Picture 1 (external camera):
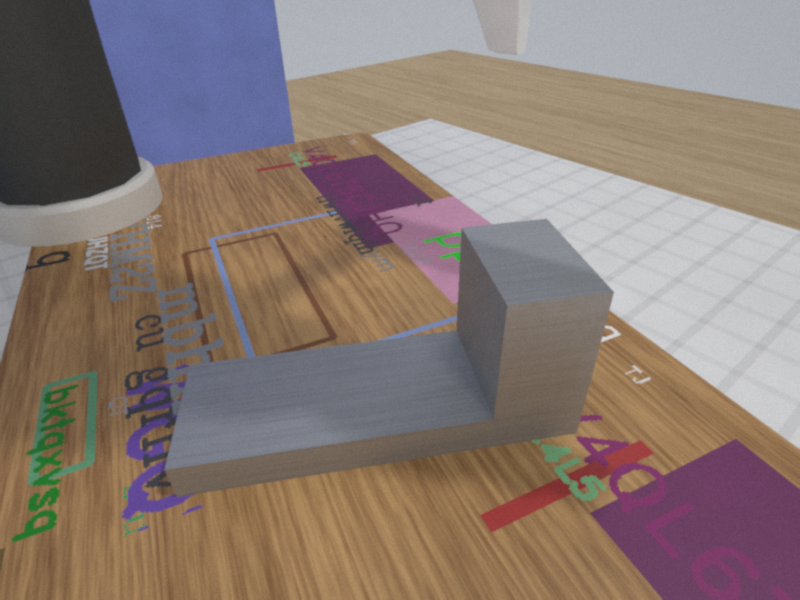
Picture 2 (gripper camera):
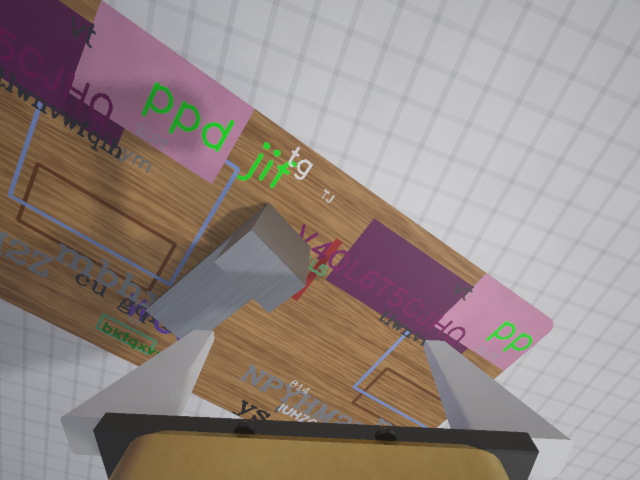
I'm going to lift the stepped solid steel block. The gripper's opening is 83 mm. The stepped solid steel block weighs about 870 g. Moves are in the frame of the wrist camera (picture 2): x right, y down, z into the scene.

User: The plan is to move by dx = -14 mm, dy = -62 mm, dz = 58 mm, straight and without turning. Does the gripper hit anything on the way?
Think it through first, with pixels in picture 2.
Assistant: Path of the gripper's tip: [318, 339] to [294, 200]
Height above the table: 105 mm to 29 mm
Nothing is in the way.
Answer: No.

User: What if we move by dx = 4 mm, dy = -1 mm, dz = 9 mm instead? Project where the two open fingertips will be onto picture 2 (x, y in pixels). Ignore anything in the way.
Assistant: [231, 326] and [428, 335]

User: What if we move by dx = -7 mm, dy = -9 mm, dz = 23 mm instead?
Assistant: [213, 302] and [392, 309]

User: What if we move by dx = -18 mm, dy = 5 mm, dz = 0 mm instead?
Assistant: [167, 347] and [377, 357]

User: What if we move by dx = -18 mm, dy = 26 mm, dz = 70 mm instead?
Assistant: [220, 344] and [357, 350]

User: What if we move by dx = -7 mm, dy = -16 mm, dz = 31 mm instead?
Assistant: [219, 284] and [389, 292]

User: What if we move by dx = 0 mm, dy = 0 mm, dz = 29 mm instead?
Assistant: [233, 317] and [405, 325]

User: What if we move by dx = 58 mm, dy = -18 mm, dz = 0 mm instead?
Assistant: [361, 288] and [572, 297]
